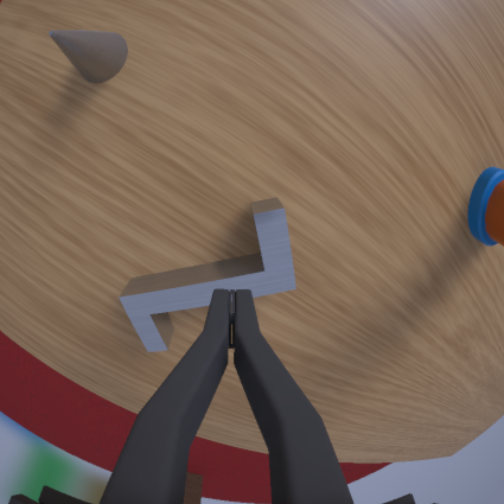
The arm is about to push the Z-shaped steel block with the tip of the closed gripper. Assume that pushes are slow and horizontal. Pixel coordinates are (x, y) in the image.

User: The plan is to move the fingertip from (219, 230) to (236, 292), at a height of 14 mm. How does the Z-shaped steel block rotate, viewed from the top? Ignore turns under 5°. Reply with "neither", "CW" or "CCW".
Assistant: CW

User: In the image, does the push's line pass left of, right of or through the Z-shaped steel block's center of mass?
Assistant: Right of it

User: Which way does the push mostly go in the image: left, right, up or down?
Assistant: down
